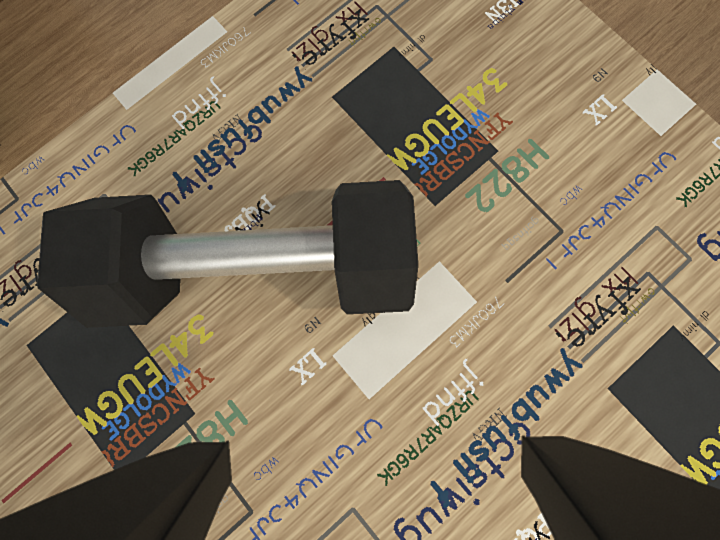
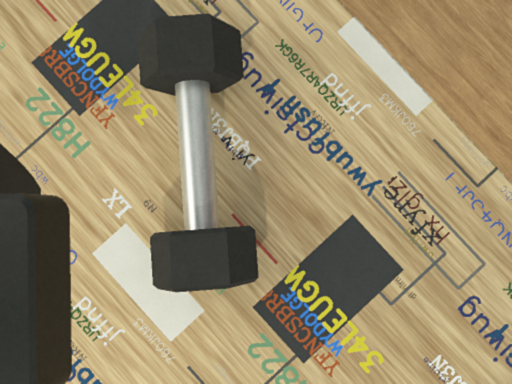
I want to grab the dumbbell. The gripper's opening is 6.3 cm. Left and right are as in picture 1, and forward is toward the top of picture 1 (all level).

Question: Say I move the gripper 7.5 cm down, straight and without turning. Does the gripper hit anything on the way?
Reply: No.

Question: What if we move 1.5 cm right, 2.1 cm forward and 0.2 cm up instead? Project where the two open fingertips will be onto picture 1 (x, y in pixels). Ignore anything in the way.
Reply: [299, 364] and [588, 358]

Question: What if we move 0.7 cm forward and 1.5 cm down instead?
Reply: [252, 412] and [496, 408]

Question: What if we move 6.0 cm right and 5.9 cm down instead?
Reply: [451, 405] and [624, 402]

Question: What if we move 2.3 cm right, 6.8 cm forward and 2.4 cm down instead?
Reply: [344, 198] and [552, 192]

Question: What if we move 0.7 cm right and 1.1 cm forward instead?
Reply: [264, 407] and [549, 401]

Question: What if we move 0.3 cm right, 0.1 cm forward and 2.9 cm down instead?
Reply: [279, 422] and [493, 419]

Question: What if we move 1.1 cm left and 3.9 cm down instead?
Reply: [241, 417] and [437, 413]

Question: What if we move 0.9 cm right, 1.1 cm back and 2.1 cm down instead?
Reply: [291, 475] and [526, 472]
